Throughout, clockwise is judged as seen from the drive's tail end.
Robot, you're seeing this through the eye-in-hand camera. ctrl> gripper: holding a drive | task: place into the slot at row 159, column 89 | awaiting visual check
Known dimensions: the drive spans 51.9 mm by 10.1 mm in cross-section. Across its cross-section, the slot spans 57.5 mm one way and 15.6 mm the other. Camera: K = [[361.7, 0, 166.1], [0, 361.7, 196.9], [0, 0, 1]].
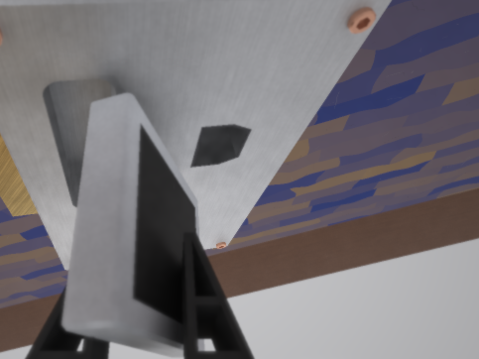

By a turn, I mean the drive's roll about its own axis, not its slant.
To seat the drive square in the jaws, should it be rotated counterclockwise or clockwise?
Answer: clockwise

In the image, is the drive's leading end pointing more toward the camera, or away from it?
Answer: away

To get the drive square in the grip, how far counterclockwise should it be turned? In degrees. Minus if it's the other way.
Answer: -20
